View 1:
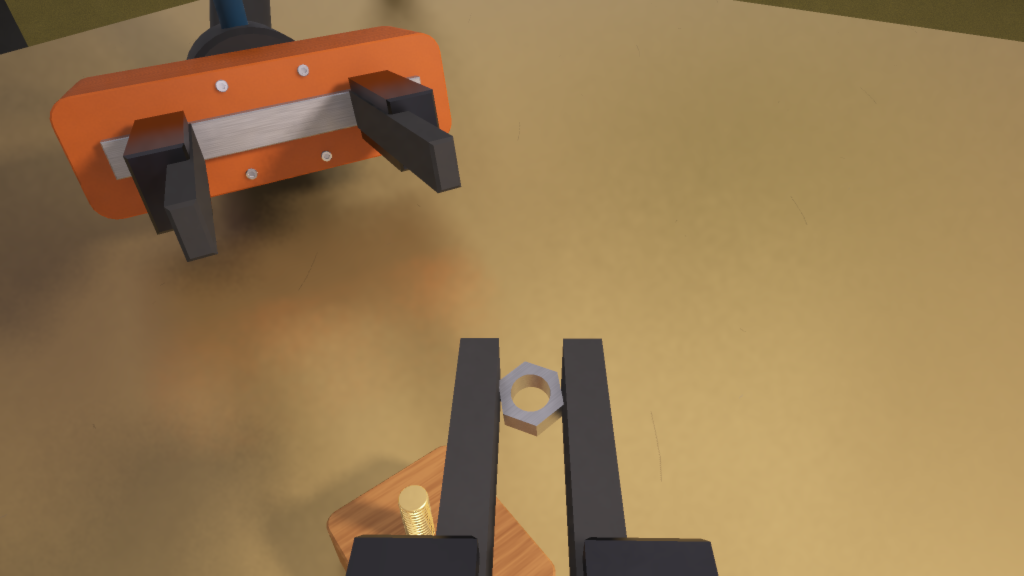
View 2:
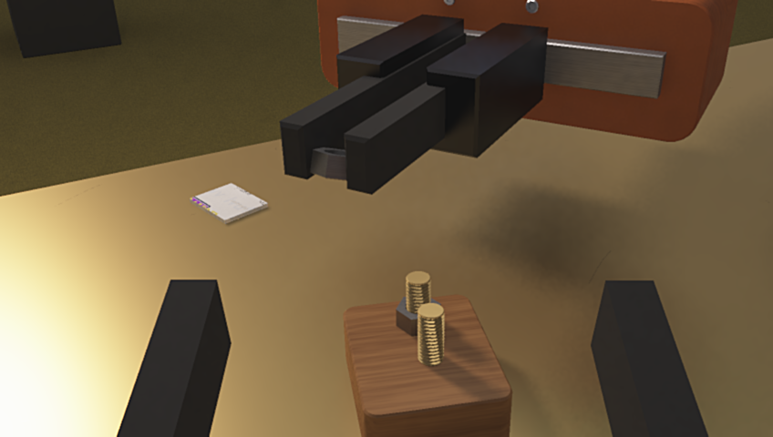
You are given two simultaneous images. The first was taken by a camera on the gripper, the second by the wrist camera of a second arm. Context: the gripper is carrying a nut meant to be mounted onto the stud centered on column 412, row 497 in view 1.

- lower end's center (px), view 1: (531, 404)
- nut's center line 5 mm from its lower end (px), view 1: (530, 395)
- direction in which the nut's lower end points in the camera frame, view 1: [0.05, 0.53, 0.84]
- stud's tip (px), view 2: (431, 310)
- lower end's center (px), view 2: (335, 175)
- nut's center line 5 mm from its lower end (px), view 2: (337, 158)
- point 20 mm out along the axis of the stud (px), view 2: (431, 251)
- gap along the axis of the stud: 3.71 cm
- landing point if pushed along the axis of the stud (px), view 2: (342, 284)
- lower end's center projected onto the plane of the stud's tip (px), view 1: (531, 497)
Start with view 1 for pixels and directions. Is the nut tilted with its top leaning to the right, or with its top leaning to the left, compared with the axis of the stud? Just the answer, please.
left
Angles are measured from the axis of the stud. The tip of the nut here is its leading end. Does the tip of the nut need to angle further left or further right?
Further left
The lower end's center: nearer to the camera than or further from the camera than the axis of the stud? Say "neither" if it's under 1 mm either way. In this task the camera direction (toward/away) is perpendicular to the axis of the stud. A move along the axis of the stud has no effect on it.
nearer
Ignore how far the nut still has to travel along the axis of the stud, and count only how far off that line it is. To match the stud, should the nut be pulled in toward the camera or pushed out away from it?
Pushed out
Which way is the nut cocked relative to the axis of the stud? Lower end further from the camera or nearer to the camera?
further
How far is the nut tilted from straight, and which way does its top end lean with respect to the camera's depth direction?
17.5 degrees, top end toward the camera
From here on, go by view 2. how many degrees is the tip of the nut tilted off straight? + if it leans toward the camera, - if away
+15.0°
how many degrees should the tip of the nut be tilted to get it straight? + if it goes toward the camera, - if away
-15.0°
